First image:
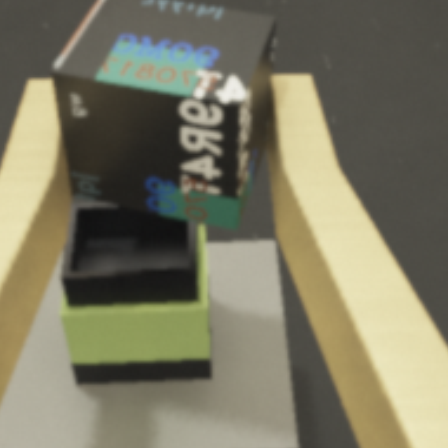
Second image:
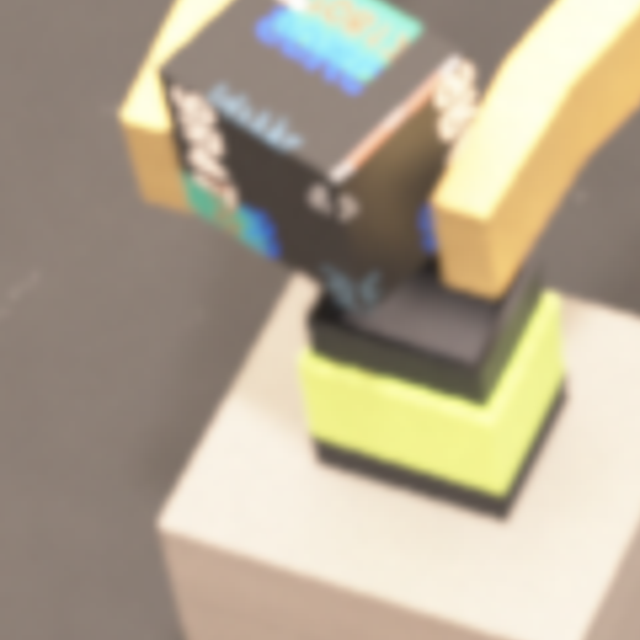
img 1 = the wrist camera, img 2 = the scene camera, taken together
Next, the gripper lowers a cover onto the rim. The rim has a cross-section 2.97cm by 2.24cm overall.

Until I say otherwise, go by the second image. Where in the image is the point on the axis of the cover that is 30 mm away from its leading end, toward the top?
(311, 70)

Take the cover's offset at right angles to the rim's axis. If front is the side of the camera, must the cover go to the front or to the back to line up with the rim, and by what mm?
To the front, 4.0 mm.

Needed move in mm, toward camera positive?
4.0 mm

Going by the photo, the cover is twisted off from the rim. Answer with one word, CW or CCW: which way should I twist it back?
CCW

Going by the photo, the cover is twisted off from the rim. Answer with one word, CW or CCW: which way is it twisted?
CW

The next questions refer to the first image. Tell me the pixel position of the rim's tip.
(130, 236)

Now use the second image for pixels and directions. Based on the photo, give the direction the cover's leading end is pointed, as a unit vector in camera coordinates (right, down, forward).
[0.06, 0.56, 0.82]

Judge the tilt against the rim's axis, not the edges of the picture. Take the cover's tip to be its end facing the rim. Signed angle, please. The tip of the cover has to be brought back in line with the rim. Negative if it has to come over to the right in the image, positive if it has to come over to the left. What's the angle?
1.8°

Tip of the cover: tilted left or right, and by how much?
Right by 1.8°

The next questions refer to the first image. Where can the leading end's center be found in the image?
(172, 167)

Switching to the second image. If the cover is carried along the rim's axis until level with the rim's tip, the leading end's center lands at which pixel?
(353, 278)

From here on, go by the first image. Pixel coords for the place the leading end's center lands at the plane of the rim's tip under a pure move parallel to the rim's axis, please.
(177, 228)

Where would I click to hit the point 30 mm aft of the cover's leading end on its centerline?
(167, 52)

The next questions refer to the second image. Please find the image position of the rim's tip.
(421, 289)

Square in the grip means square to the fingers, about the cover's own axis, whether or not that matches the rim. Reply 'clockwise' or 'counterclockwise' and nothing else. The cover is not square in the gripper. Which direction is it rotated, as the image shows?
clockwise

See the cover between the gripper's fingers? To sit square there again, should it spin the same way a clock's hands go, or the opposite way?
It should spin the opposite way to a clock's hands, by 17.1°.

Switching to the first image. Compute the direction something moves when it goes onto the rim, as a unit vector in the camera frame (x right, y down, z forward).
[0.05, 0.75, 0.66]

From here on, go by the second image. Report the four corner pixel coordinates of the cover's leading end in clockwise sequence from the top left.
(189, 207), (314, 89), (492, 196), (367, 318)

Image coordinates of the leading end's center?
(340, 202)

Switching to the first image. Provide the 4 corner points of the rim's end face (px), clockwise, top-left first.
(69, 203), (196, 198), (197, 271), (60, 277)

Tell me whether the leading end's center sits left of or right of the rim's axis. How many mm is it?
right, 10.7 mm

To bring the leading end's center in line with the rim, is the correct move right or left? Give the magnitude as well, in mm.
left, 10.7 mm
